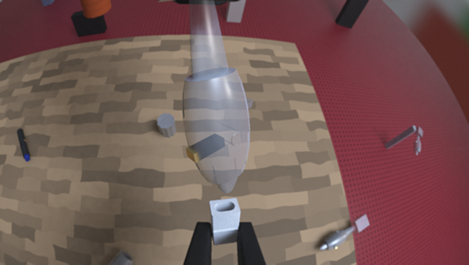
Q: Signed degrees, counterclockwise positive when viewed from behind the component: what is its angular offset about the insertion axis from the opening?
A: +30
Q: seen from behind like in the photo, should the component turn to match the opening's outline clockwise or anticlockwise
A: clockwise
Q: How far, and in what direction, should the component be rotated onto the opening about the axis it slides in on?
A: 30 degrees clockwise
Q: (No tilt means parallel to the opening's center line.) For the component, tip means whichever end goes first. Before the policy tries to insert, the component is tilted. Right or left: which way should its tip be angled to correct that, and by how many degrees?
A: Left, 8 degrees
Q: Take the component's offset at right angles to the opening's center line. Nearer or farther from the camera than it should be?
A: nearer
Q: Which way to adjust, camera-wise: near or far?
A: Far.
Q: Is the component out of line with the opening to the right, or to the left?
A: right
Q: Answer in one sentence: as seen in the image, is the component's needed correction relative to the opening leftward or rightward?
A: Its needed correction is leftward.
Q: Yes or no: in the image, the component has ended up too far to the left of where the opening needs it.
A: No
